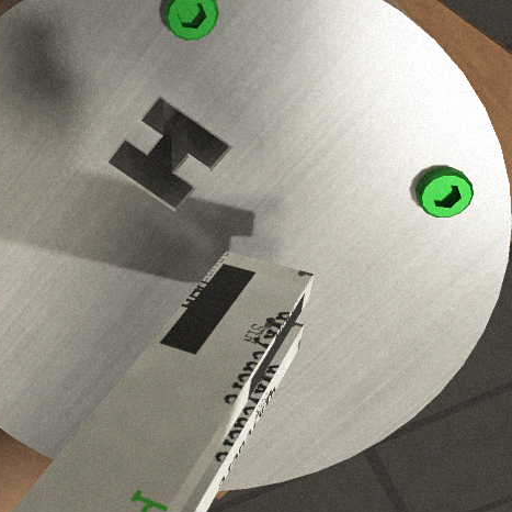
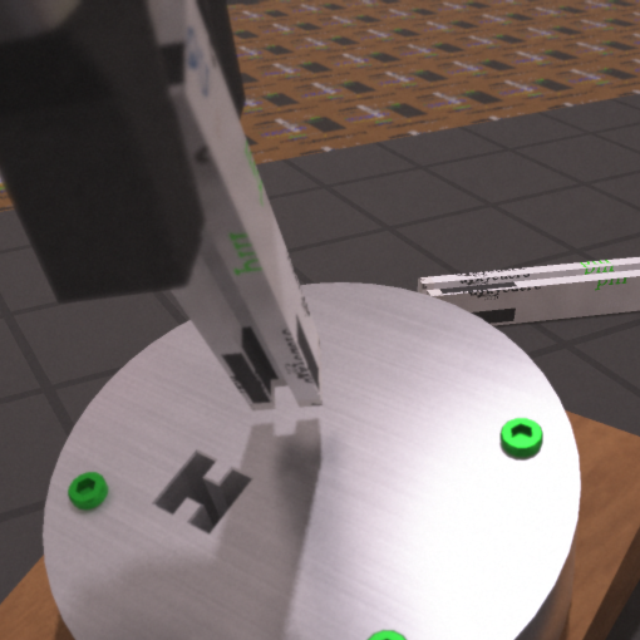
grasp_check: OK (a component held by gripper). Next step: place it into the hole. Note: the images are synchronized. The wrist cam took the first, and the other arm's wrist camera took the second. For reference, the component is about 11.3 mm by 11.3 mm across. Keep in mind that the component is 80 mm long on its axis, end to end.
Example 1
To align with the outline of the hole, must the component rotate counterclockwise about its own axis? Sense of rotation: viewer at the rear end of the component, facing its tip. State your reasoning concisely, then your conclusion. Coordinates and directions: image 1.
Across its tip, its midline runs from (220, 287) to (306, 311)
Matched to the hole, that would run from (230, 270) to (295, 329)
So it's rolled about 32° counterclockwise
=> no
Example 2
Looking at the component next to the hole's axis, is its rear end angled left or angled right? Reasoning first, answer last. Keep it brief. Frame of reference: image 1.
Tip at (262, 299)
30 mm back along its center line: (178, 422)
If it were straight, that would be at (287, 443)
The difference has a component of 107.0 px left
At about 9.84 px/mm, that's 107.0 / 9.84 = 10.9 mm
Its rear end leans asin(10.9 / 30) = 21° that way, so its tip points right
=> left
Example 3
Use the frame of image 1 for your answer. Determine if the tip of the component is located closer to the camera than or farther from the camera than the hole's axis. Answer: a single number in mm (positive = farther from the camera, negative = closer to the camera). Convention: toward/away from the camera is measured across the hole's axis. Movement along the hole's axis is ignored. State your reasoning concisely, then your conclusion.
Image 1: tip at (262, 299), hole at (167, 155)
Image 2: tip at (286, 374), hole at (202, 490)
Let g be the gap along the axis, d the offset away from image 1's camera, and s the offset to the right in image 1
s ≈ 10.5 mm
In image 1 it looks 19.1 mm out along the axis: 0.36 g + 0.93 d - 0.11 s = 19.1
In image 2 it looks 11.1 mm out along the axis: 0.62 g - 0.19 d + 0.76 s = 11.1
Solving: g = 10.5 mm, d = 17.7 mm
=> 17.7
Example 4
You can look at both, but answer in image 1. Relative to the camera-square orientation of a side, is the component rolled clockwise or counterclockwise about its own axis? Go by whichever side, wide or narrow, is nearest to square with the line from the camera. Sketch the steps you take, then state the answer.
Across its tip, its midline runs from (220, 287) to (306, 311)
Square to the camera, that would run from (225, 276) to (301, 324)
So it's rolled about 20° counterclockwise
=> counterclockwise
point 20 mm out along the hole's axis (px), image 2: (168, 413)
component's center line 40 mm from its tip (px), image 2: (230, 263)
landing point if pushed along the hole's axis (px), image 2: (298, 415)
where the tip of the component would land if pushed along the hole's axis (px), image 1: (256, 263)
